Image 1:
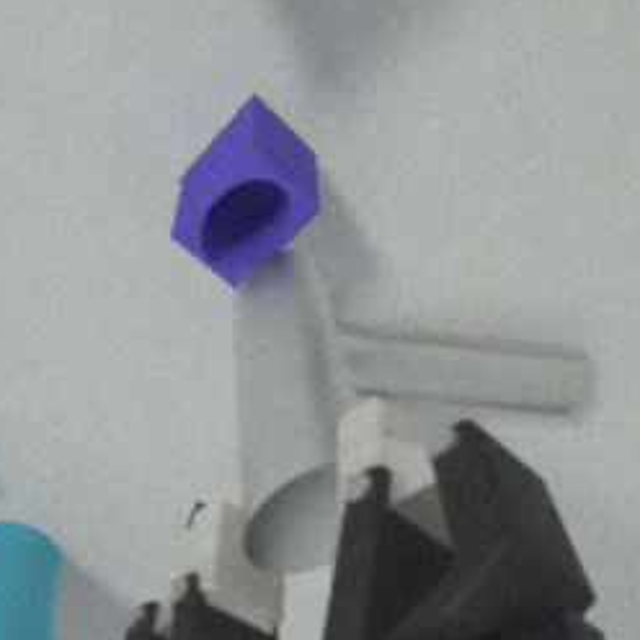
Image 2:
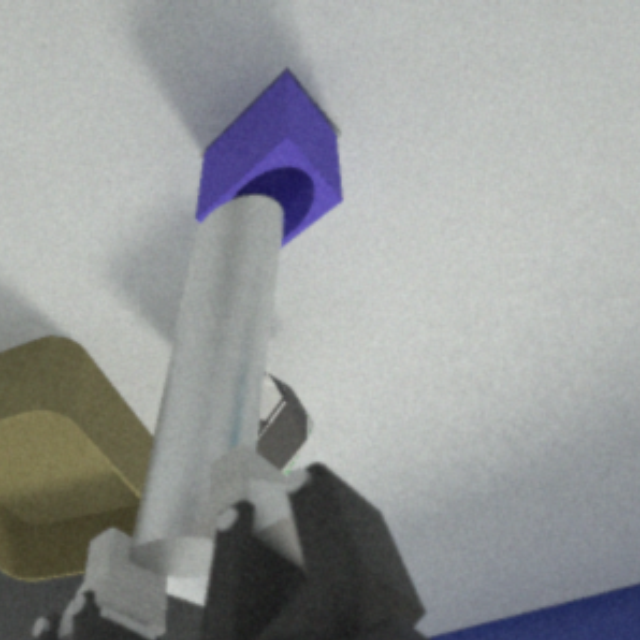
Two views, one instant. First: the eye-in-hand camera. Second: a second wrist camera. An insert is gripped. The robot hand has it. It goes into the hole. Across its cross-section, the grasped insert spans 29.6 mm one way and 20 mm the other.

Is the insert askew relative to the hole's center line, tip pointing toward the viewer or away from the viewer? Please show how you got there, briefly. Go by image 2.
If it were straight, the insert would be seen about 33° from end-on
It's seen about 40° from end-on
Its tail end leans 40 - 33 = 7° away from the viewer, so its tip points toward the viewer
Final answer: toward
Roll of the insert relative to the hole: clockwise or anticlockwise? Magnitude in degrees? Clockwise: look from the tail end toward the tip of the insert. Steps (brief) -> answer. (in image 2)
Across its tip, its midline runs from [213, 211] to [259, 254]
Matched to the hole, that would run from [213, 211] to [259, 254]
So it's rolled about 0°
Final answer: 0°
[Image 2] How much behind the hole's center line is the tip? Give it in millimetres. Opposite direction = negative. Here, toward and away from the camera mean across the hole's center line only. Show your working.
Image 2: tip at [237, 233], hole at [267, 210]
Image 1: tip at [274, 293], hole at [244, 225]
Let g be the gap along the axis, d the offset away from image 2's camera, and s the offset to the right in image 2
s ≈ -8.6 mm
In image 2 it looks 5.5 mm out along the axis: 0.51 g + 0.86 d + 0.03 s = 5.5
In image 1 it looks 17.9 mm out along the axis: 0.44 g - 0.89 d + 0.14 s = 17.9
Solving: g = 25.9 mm, d = -8.7 mm
Final answer: -8.7
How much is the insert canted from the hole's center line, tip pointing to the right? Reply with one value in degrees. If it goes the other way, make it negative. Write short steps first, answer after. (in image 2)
Tip at [237, 233]
50 mm back along its center line: [214, 370]
If it were straight, that would be at [229, 353]
The difference has a component of 15.4 px to the left
At about 4.04 px/mm, that's 15.4 / 4.04 = 3.8 mm
Its tail end leans asin(3.8 / 50) = 4° that way, so its tip points to the right
Final answer: 4
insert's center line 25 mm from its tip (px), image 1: [281, 331]
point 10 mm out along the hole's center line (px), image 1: [243, 240]
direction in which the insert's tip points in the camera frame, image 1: [-0.05, -0.59, 0.81]
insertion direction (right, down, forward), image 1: [0.01, -0.69, 0.72]
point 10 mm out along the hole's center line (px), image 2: [266, 228]
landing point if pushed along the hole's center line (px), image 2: [240, 184]
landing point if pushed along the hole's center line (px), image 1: [275, 249]
